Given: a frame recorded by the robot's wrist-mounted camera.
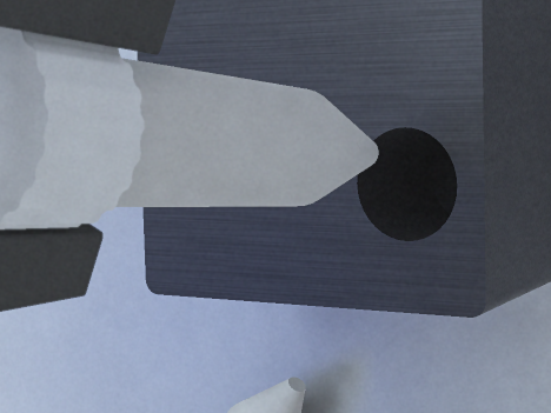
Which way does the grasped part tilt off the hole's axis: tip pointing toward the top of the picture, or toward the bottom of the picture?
down

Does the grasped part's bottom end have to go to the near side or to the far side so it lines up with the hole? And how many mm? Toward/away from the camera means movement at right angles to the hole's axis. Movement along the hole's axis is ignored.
0 mm

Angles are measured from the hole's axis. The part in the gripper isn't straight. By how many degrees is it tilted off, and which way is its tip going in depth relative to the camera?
5.1°, tip toward the camera

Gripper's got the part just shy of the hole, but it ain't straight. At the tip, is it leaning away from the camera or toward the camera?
Toward

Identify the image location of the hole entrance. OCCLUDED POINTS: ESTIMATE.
(406, 184)

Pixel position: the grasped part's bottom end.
(367, 152)

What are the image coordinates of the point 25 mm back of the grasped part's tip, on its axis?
(253, 143)

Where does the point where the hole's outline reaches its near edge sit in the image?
(456, 180)

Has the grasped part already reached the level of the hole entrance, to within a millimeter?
no

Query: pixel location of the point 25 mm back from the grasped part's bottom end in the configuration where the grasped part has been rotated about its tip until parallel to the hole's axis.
(267, 158)

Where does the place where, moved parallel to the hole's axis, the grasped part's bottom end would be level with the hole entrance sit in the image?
(400, 151)

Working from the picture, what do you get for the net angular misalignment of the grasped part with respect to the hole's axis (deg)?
7.4
